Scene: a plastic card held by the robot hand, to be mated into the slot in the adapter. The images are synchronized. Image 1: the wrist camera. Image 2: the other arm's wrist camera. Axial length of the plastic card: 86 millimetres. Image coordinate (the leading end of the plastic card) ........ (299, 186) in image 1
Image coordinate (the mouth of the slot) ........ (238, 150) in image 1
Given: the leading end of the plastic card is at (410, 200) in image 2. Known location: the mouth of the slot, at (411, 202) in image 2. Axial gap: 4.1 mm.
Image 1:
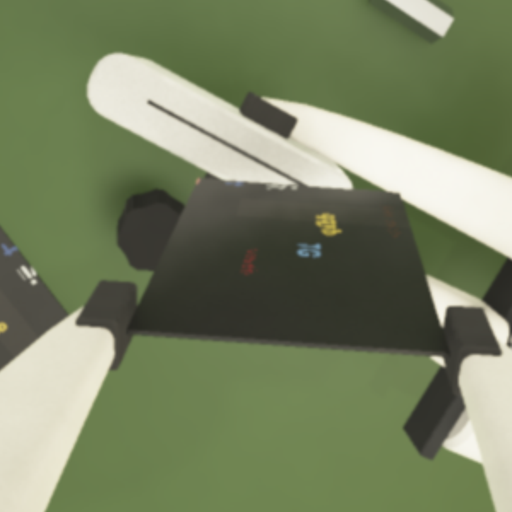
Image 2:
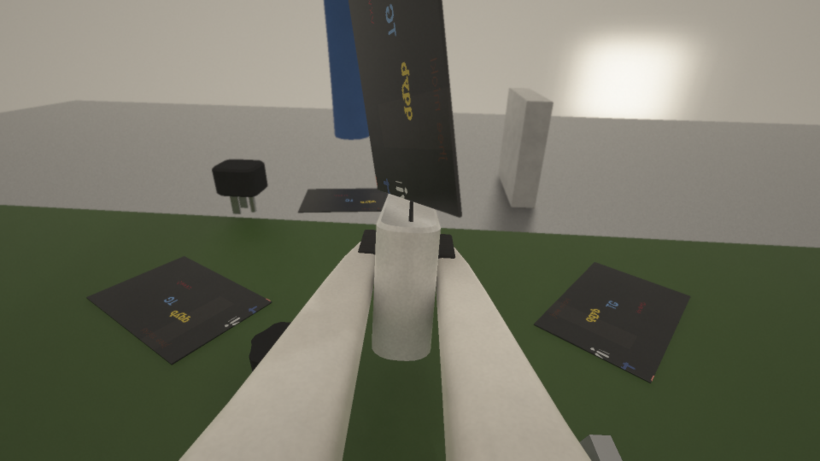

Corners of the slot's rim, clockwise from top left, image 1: (152, 101), (324, 193), (321, 197), (150, 105)

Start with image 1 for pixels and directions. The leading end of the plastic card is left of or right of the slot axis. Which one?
Right

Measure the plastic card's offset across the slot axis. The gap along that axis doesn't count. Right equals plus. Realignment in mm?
-16.2 mm
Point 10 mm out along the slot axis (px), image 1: (237, 153)
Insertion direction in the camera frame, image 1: [-0.03, -0.24, 0.97]

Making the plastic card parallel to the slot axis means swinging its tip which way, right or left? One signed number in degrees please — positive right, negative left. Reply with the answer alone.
-3

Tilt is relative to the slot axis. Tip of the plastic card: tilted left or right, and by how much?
Right by 3°

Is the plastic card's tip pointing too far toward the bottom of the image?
No

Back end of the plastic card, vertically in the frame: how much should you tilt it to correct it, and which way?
10°, up
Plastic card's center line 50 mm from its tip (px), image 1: (294, 259)
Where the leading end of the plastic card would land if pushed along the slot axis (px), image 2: (409, 214)
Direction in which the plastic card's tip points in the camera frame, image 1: [0.03, -0.41, 0.91]
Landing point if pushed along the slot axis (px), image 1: (298, 184)

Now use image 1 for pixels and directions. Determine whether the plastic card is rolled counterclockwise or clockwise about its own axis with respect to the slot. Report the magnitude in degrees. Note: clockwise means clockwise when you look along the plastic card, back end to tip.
Counterclockwise, 25°

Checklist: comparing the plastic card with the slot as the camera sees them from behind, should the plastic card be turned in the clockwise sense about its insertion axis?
Yes
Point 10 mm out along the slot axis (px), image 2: (413, 172)
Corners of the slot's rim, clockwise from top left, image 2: (410, 190), (413, 190), (413, 221), (408, 220)
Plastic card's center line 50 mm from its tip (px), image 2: (385, 3)

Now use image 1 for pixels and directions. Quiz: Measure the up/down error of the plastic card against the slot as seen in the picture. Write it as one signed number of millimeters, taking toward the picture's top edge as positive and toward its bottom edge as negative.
-9.3 mm

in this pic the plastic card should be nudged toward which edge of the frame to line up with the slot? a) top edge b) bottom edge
a

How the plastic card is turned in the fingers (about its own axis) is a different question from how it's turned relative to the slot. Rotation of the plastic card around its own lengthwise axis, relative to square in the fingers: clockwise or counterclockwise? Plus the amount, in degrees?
0°
